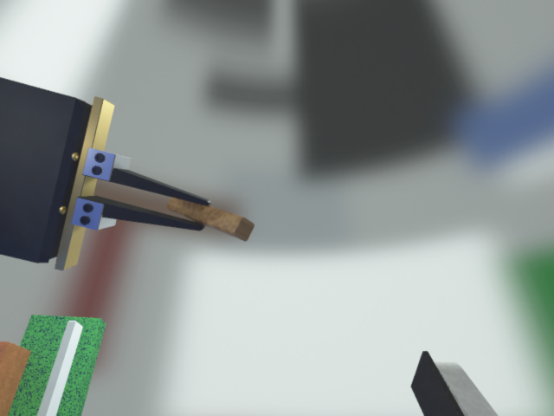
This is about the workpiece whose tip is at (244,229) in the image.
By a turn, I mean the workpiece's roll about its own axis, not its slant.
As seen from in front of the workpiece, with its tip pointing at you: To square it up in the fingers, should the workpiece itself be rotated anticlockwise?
yes
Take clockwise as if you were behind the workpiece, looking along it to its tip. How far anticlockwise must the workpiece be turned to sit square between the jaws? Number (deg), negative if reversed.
-18
